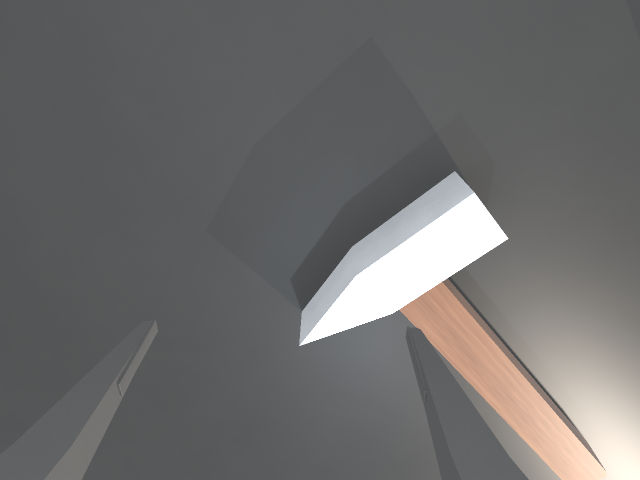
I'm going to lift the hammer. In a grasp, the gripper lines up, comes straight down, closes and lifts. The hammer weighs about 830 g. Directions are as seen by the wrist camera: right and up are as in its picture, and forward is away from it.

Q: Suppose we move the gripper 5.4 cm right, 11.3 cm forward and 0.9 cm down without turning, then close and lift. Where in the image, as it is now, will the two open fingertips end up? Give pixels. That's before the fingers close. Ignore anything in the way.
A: (330, 300) and (458, 303)

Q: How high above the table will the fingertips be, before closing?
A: 1.7 cm

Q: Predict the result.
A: A finger hits the hammer on the way in.

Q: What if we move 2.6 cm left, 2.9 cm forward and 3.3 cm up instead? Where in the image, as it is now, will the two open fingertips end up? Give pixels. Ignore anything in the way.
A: (116, 219) and (317, 224)
